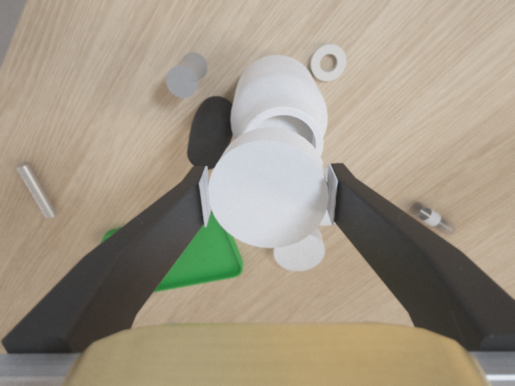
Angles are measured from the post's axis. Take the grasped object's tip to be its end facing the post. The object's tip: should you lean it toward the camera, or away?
toward
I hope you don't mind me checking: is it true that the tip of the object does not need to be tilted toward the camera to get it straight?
No
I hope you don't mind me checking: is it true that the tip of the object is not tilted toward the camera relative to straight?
Yes
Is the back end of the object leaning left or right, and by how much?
Left, 5.6°
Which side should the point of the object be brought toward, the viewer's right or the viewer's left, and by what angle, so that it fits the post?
The viewer's left, 5.6°
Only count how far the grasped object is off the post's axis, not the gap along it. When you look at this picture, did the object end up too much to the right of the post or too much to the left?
left
